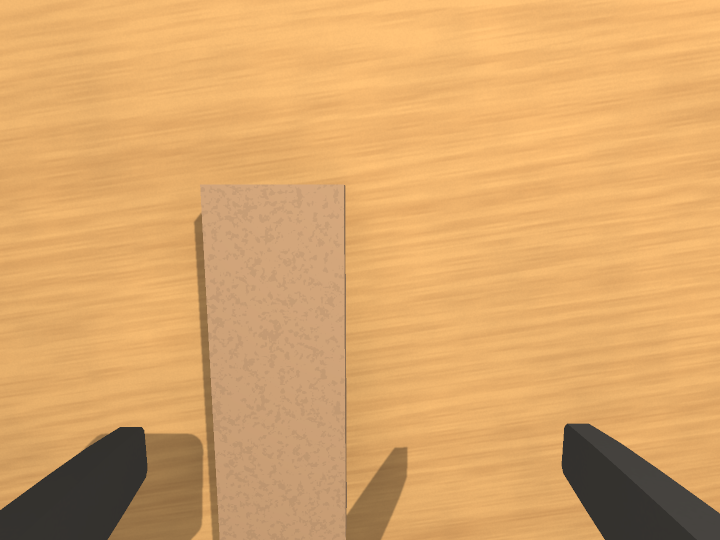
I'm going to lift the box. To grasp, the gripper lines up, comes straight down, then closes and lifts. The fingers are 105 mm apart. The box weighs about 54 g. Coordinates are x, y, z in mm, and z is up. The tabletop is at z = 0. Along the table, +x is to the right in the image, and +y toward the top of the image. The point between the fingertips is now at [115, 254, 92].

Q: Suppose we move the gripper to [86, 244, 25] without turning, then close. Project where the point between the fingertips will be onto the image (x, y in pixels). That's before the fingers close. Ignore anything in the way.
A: [279, 379]

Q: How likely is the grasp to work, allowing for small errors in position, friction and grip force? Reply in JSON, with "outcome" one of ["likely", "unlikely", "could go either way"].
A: {"outcome": "likely"}

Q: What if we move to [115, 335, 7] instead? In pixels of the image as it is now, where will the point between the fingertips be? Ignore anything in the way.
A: [354, 147]

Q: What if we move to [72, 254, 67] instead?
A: [210, 404]

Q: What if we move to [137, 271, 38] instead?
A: [414, 322]

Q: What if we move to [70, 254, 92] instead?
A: [176, 448]
